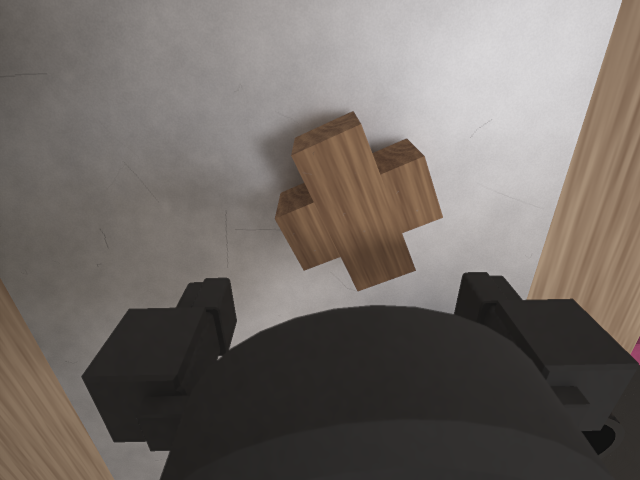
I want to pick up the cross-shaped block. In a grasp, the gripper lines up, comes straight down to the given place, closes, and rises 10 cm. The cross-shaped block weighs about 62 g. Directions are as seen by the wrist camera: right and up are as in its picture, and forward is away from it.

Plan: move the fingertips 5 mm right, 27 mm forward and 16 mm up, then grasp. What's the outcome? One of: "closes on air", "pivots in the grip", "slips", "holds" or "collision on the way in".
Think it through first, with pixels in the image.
Open fingertips: (258, 254) and (444, 250)
Their height above the table: 33 mm
Way in: clear.
Between the pads: nothing. They close 2 mm short of it.
Answer: closes on air

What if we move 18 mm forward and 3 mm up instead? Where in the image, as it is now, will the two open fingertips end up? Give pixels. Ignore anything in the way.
(244, 286) and (440, 282)

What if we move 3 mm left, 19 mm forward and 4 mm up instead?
(237, 283) and (432, 278)

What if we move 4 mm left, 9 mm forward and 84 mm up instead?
(230, 87) and (439, 83)

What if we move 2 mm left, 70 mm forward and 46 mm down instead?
(260, 358) and (406, 355)

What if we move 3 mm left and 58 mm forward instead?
(255, 282) and (410, 278)

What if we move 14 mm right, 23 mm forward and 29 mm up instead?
(278, 226) and (469, 222)
